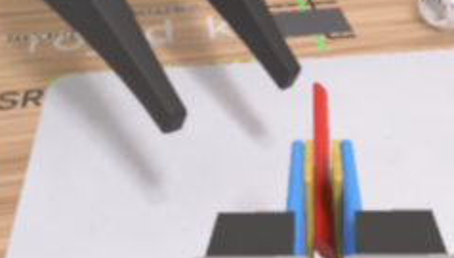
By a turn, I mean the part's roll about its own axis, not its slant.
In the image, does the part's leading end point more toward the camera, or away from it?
Away
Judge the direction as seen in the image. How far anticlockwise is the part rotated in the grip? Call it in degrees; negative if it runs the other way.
27.7
